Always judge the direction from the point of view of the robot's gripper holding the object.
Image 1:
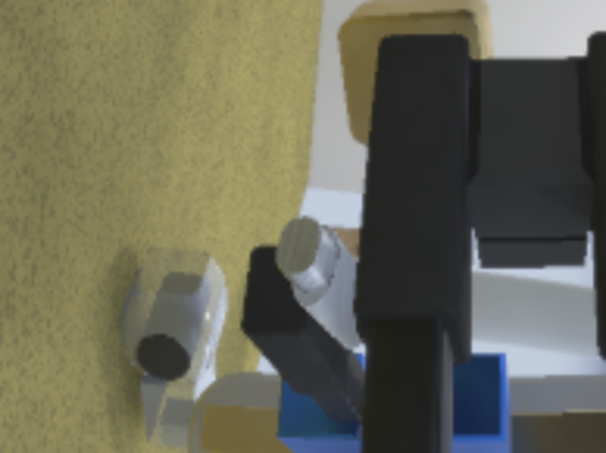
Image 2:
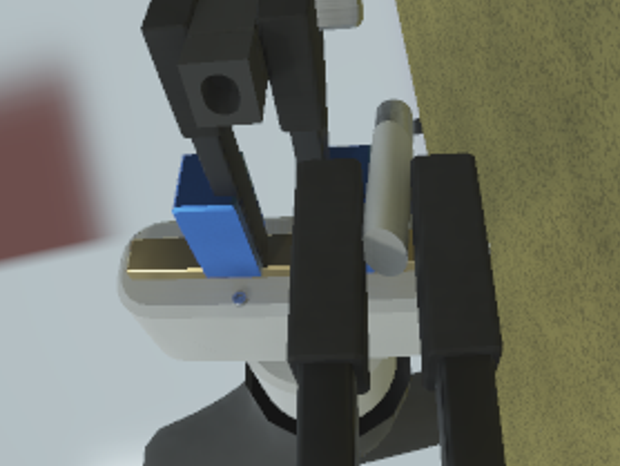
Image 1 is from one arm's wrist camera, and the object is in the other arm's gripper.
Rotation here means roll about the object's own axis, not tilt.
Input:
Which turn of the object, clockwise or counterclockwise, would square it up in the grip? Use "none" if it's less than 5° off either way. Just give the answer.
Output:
clockwise
